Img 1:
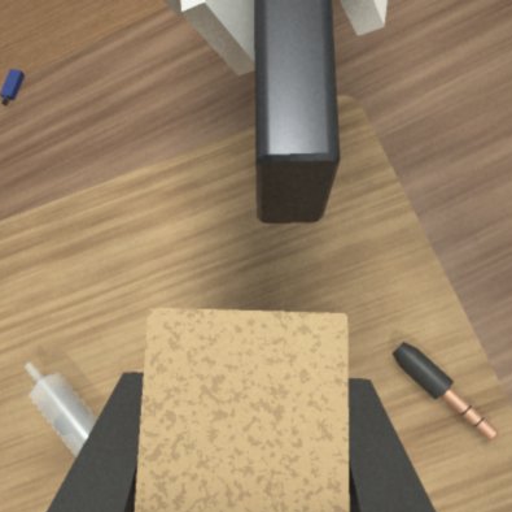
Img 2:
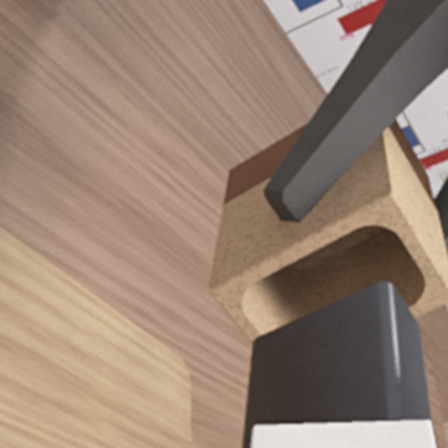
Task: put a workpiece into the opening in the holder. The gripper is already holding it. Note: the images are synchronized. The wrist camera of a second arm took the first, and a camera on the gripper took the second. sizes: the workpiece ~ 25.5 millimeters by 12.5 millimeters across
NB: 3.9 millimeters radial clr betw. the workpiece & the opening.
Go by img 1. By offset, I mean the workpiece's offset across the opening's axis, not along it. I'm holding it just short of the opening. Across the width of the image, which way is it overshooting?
To the right.

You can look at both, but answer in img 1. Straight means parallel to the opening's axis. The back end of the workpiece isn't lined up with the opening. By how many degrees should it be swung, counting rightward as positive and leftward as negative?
+2°

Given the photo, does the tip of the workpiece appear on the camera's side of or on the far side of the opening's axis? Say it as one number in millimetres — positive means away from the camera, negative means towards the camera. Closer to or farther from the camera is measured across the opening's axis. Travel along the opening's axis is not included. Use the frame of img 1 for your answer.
-4

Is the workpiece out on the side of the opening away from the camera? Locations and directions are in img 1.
No

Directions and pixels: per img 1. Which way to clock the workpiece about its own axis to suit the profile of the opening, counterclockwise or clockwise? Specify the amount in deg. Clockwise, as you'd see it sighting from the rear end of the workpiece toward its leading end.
1° counterclockwise

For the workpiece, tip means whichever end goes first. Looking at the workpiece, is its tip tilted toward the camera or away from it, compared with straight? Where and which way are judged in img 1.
toward

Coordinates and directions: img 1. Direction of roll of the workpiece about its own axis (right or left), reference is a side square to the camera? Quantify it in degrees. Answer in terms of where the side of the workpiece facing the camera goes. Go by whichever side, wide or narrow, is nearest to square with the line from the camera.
4° right
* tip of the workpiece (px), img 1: (293, 196)
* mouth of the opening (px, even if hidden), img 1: (247, 331)
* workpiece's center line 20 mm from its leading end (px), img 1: (290, 90)
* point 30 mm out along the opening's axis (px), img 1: (252, 164)
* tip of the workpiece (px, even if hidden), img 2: (334, 333)
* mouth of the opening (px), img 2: (332, 295)
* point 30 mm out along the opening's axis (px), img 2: (335, 403)
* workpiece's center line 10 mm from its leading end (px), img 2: (335, 376)
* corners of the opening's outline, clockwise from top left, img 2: (229, 295), (385, 213), (436, 295), (287, 366)
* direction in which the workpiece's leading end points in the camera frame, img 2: [0.03, -0.69, 0.72]
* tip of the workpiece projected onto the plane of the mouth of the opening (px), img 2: (332, 258)
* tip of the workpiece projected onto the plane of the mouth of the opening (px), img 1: (291, 328)
